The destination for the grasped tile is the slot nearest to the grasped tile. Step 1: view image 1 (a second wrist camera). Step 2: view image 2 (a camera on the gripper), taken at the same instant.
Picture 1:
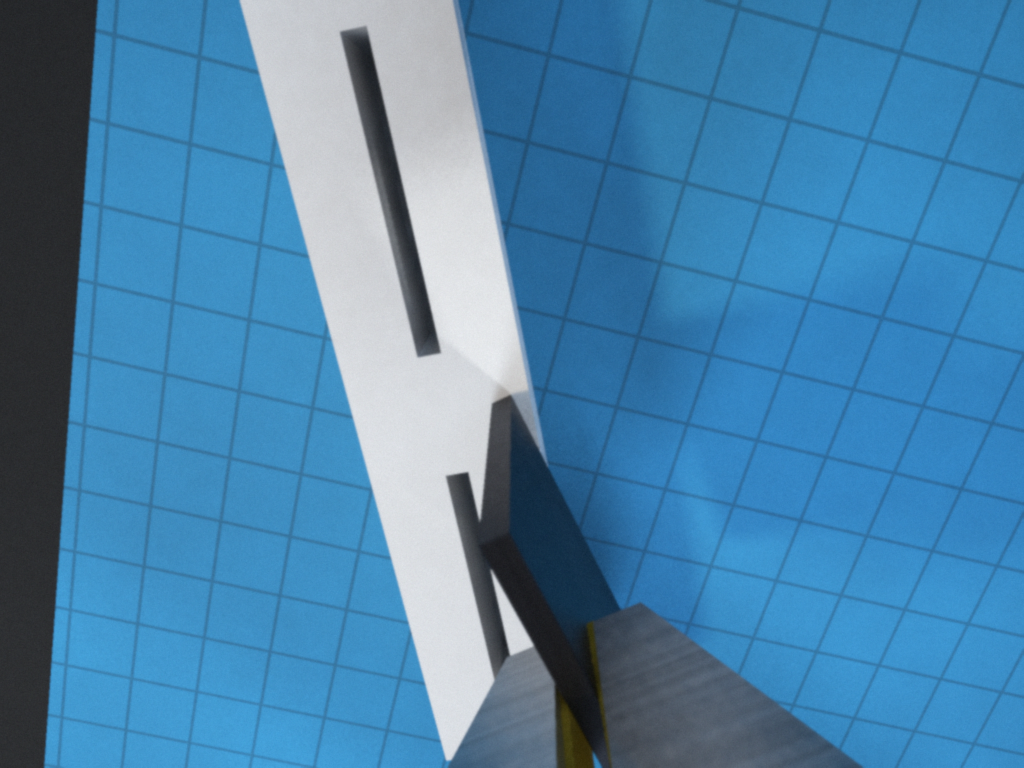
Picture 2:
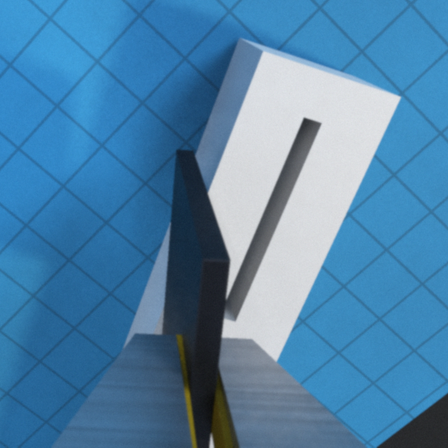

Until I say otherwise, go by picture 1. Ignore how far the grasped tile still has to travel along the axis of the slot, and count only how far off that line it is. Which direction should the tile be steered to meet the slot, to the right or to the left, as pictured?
It should be steered to the left.
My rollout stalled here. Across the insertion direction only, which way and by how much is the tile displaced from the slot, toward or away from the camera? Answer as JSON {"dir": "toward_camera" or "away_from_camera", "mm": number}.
{"dir": "toward_camera", "mm": 14.9}
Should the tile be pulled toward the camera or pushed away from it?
pushed
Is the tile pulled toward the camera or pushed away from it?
pulled
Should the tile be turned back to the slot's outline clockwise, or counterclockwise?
clockwise
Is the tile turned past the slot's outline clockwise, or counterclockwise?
counterclockwise
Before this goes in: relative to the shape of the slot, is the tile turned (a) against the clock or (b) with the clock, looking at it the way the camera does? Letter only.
a
